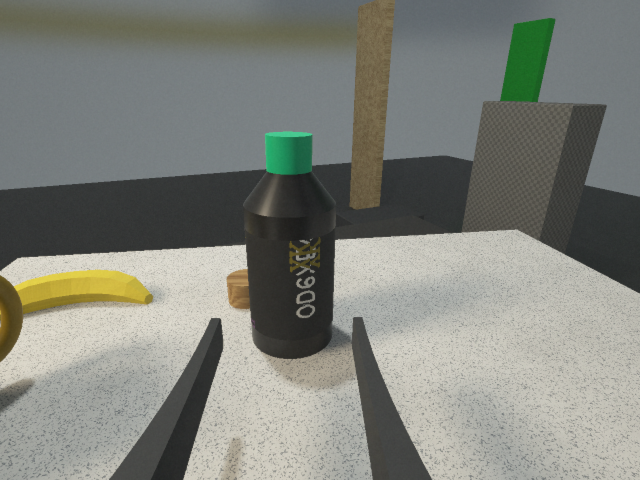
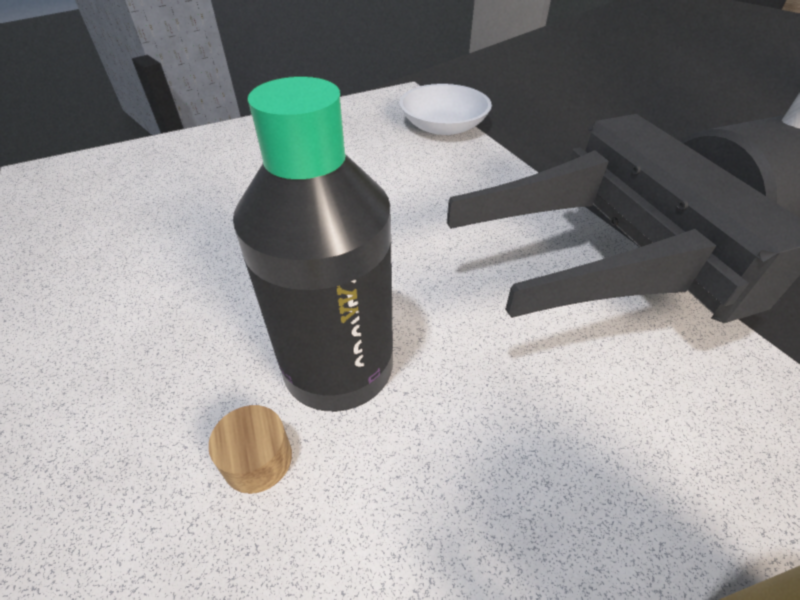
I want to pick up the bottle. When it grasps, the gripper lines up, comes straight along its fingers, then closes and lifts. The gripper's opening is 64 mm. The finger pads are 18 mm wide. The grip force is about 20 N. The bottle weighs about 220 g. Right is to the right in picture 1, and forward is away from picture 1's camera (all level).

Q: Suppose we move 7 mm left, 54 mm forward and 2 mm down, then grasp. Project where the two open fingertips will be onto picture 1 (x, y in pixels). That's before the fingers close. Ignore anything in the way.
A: (232, 282) and (334, 282)

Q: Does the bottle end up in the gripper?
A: No.
